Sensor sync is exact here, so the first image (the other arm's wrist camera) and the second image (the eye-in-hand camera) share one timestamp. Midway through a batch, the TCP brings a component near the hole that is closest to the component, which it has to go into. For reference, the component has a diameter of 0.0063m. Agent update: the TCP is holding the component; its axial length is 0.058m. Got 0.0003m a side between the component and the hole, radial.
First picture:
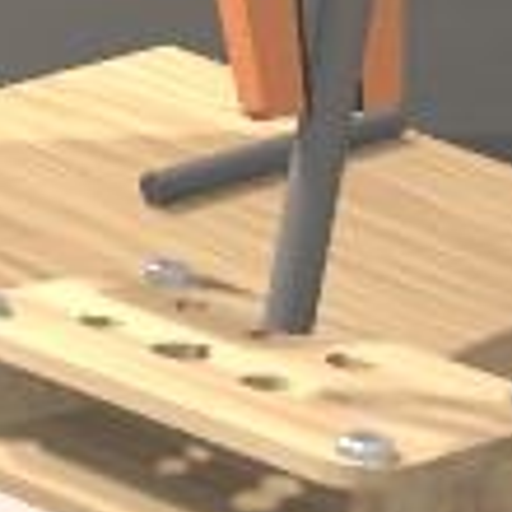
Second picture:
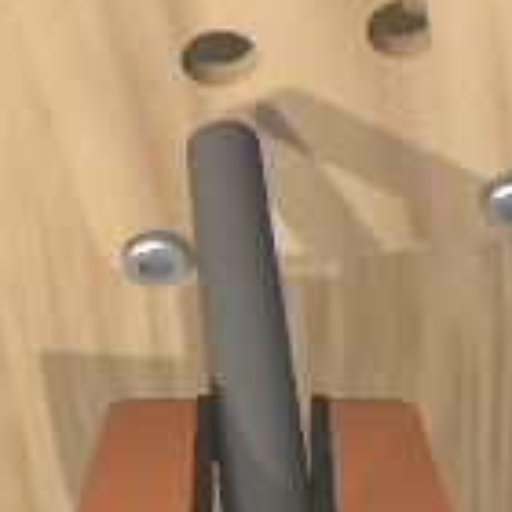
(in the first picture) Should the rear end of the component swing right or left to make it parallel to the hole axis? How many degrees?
left, 3 deg
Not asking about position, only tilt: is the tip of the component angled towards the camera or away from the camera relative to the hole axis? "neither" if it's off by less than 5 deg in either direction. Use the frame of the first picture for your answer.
neither
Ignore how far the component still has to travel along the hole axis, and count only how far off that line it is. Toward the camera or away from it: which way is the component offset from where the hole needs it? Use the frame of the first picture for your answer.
Toward
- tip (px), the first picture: (288, 327)
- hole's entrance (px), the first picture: (267, 382)
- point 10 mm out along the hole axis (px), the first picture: (276, 304)
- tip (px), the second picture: (222, 146)
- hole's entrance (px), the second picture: (220, 59)
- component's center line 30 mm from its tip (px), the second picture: (263, 478)
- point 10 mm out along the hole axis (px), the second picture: (224, 144)
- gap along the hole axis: 8 mm
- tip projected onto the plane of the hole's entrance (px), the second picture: (219, 80)
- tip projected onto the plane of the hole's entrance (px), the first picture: (280, 388)
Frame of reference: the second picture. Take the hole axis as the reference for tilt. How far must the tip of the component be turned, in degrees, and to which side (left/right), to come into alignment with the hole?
3 degrees, right
